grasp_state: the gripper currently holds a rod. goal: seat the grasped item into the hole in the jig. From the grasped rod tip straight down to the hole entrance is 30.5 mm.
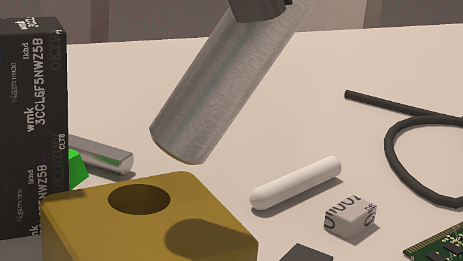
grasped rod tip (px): [174, 147]
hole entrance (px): [139, 199]
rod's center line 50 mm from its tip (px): [245, 44]
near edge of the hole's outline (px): [138, 215]
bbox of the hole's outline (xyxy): [107, 184, 170, 215]
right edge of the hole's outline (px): [170, 199]
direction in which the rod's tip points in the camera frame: [-0.57, 0.78, 0.24]
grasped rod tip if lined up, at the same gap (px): [141, 133]
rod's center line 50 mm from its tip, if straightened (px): [180, 25]
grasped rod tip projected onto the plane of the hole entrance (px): [171, 214]
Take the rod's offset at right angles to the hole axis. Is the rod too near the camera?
Yes
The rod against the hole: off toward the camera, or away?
toward the camera
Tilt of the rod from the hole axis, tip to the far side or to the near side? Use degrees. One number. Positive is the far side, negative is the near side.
-3
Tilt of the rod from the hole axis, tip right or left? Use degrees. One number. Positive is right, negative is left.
-29
